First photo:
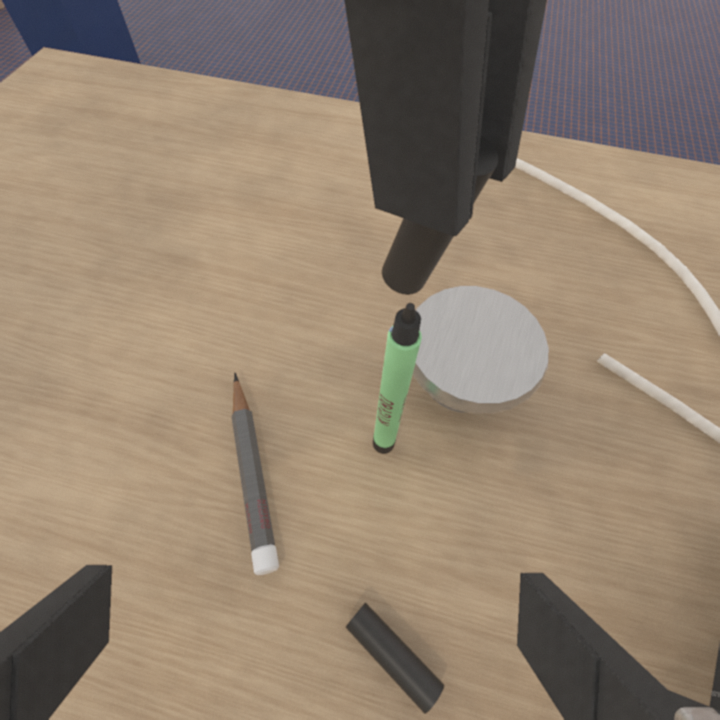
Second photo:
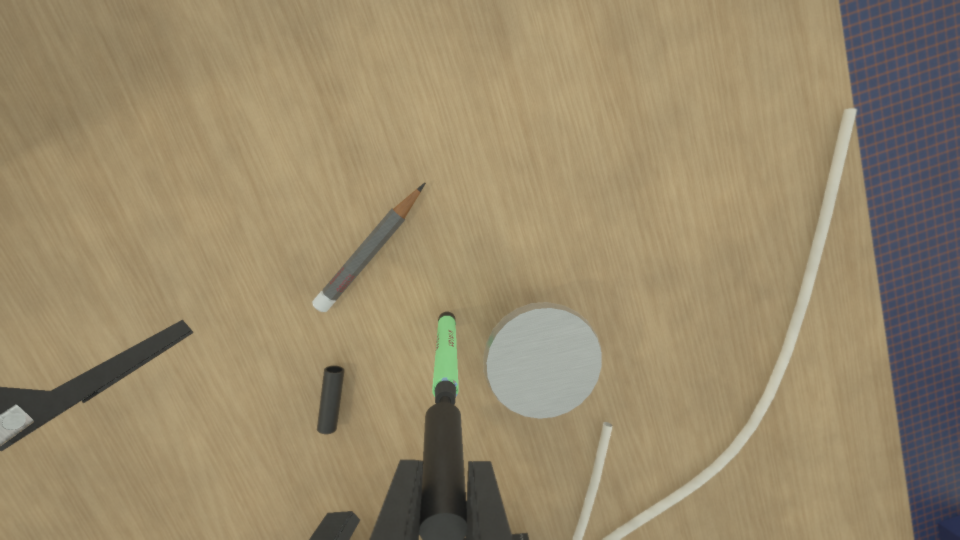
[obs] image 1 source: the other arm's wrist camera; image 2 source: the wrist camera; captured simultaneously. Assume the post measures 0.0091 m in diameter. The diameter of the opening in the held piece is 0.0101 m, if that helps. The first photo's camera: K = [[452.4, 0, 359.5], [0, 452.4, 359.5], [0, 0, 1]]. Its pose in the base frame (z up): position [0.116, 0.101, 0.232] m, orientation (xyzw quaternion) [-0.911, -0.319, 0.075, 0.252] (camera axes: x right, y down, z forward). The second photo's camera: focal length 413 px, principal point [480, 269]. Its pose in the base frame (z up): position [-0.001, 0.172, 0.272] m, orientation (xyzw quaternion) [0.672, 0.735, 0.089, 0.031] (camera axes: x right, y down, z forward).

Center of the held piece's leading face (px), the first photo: [403, 275]
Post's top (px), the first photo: [410, 306]
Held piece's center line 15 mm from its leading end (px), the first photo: [421, 241]
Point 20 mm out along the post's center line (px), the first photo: [419, 259]
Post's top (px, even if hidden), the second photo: [445, 408]
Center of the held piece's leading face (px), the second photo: [443, 416]
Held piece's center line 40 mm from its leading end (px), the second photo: [443, 521]
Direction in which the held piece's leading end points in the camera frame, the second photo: [-0.09, -0.38, 0.92]
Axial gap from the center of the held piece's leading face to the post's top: 11.8 mm
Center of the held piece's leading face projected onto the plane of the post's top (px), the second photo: [443, 400]
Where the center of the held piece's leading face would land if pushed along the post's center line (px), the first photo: [399, 302]
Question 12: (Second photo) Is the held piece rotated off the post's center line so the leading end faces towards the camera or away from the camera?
Towards
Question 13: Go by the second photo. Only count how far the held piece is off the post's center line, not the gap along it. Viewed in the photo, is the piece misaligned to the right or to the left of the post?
Left
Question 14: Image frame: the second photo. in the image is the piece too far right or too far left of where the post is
too far left
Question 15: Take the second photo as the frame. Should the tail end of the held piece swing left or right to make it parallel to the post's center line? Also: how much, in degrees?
Left, 1°
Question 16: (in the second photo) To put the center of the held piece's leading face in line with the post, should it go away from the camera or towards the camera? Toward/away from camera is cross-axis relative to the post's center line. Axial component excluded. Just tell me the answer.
Away
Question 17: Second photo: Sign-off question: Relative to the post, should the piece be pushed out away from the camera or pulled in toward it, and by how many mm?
Out away from the camera, 3.6 mm
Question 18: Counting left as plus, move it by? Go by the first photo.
-3.6 mm
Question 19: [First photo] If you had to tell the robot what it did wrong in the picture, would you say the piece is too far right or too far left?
I'd say it's too far left.
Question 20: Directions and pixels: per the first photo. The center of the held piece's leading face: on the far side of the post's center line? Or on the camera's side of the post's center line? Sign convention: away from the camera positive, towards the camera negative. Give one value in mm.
0.8
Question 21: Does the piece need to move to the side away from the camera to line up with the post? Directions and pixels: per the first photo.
No
